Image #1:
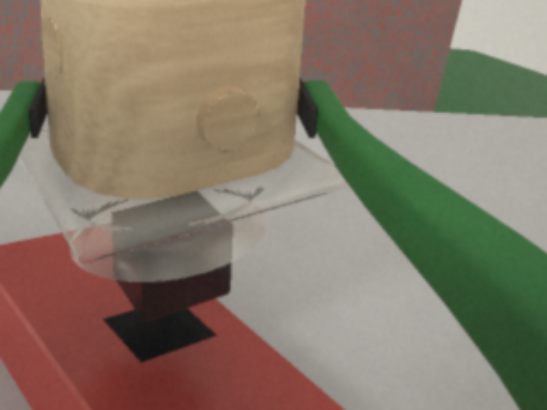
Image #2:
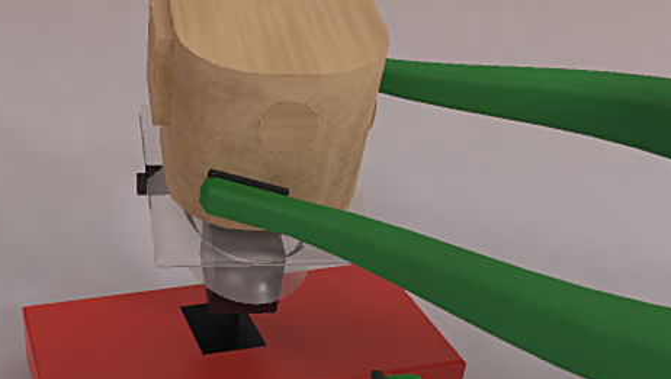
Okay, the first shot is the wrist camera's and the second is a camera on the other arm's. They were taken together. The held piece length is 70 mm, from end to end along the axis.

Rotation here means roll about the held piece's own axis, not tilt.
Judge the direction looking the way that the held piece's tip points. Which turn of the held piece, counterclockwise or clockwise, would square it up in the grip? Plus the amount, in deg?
26° clockwise
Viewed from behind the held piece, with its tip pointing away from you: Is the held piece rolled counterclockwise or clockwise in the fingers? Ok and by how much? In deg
26° counterclockwise
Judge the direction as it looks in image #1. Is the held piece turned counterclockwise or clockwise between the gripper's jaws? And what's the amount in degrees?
26° counterclockwise
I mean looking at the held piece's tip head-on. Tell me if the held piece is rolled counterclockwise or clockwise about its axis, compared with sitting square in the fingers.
Clockwise
